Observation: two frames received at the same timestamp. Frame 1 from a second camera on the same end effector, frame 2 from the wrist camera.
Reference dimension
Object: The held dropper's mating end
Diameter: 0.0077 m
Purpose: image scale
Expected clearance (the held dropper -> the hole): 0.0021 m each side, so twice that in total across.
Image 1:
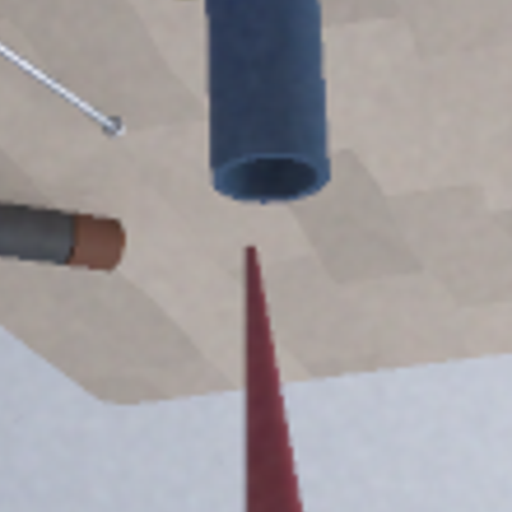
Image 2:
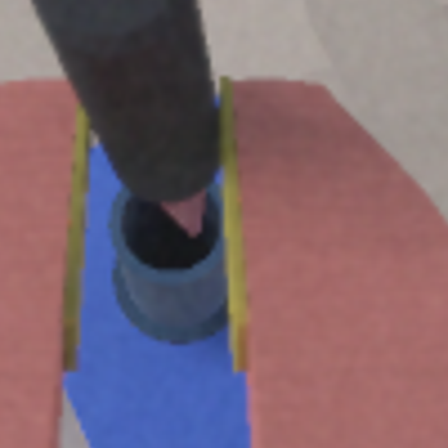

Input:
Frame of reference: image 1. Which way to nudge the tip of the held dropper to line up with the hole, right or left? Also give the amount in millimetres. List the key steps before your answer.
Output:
Tip at (250, 247), hole at (270, 178)
Gap along the axis ≈ 10.3 mm
Pushed straight in, it lands at (247, 171)
Its miss has a component of 23.2 px left
Scale that way ≈ 8.14 px/mm
Offset = 23.2 / 8.14 = 2.9 mm
Final answer: Right, 2.9 mm
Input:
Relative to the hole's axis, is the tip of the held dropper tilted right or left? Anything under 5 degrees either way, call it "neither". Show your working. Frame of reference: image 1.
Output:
Tip at (250, 247)
20 mm back along its center line: (264, 405)
If it were straight, that would be at (256, 405)
The difference has a component of 7.6 px right
At about 8.59 px/mm, that's 7.6 / 8.59 = 0.9 mm
Its back end leans asin(0.9 / 20) = 3° that way, so its tip points left
Final answer: neither
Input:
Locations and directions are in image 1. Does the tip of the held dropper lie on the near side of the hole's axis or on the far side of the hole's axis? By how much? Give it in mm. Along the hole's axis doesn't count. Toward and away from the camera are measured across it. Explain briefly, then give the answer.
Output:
Tip at (250, 247), hole at (270, 178)
Gap along the axis ≈ 10.3 mm
Pushed straight in, it lands at (247, 171)
Its miss has a component of 8.8 px to the near side
Scale that way ≈ 3.48 px/mm
Offset = 8.8 / 3.48 = 2.5 mm
Final answer: Near side, 2.5 mm
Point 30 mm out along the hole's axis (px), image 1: (281, 409)
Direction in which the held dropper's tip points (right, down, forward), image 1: [-0.09, -0.96, 0.26]
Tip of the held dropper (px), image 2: (193, 228)
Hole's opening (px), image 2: (170, 223)
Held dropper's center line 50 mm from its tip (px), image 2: (157, 121)
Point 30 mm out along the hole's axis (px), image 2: (162, 168)
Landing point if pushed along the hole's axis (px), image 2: (195, 243)
